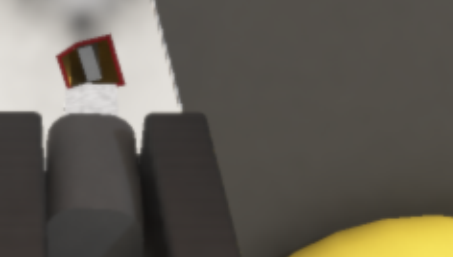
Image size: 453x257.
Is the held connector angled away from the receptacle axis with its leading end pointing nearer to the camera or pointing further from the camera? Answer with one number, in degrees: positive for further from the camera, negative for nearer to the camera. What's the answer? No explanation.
7

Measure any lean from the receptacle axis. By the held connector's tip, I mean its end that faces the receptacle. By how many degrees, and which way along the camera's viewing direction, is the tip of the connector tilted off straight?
7° away from the camera
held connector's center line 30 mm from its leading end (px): (92, 228)
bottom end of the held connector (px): (89, 107)
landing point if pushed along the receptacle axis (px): (86, 64)

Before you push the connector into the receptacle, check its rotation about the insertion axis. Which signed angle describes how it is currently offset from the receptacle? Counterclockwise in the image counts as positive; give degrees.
-18°

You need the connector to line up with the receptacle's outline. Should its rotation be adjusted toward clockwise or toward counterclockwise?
It should be adjusted toward counterclockwise.
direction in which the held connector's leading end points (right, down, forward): [0.07, -0.45, 0.89]
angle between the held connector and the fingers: 10°
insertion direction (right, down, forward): [0.02, -0.55, 0.83]
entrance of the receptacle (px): (89, 66)
